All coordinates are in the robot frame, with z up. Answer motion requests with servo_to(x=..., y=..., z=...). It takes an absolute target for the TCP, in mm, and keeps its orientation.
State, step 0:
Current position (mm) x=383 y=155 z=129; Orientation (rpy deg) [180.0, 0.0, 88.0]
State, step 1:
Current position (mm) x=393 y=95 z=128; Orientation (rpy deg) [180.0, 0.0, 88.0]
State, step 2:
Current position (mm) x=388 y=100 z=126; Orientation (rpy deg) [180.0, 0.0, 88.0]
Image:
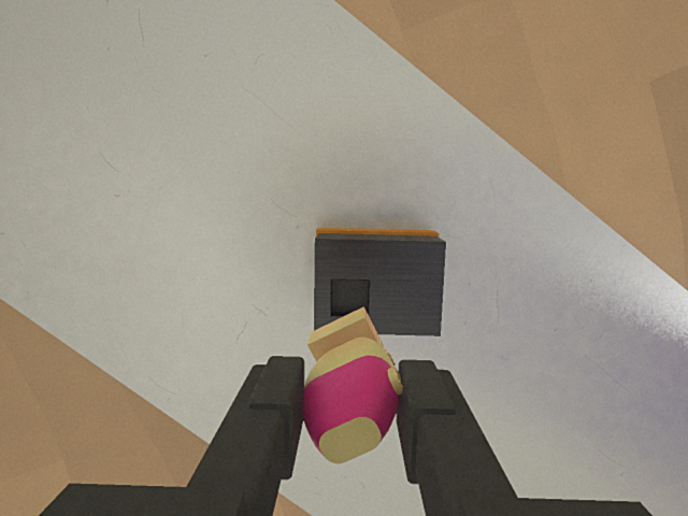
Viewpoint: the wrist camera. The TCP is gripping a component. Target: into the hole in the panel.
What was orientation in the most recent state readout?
[180.0, 0.0, 88.0]
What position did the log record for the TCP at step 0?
x=383 y=155 z=129
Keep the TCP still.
servo_to(x=388, y=100, z=126)
